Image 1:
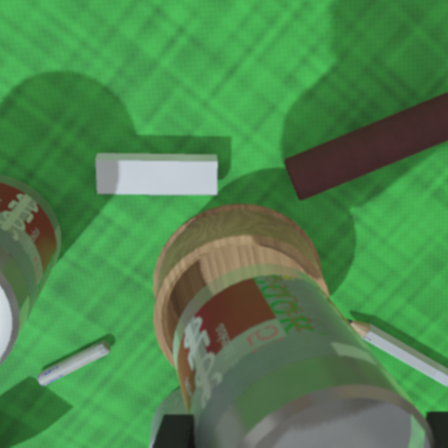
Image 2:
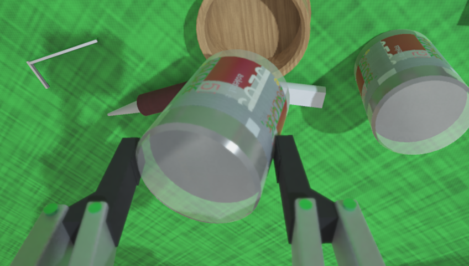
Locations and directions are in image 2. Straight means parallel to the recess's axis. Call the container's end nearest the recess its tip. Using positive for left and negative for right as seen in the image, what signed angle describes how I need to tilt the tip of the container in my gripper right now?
9.3°

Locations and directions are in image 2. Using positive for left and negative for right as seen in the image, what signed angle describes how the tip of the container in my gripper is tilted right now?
-9.3°

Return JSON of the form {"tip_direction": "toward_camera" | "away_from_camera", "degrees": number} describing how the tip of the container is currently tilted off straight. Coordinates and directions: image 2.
{"tip_direction": "toward_camera", "degrees": 1.8}

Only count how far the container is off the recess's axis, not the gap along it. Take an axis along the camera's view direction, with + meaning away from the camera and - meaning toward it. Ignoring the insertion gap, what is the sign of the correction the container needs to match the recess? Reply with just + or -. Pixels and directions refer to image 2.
-

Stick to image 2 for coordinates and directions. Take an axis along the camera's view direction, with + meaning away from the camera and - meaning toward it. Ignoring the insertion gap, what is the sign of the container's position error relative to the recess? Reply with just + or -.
+

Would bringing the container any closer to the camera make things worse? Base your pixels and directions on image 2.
No
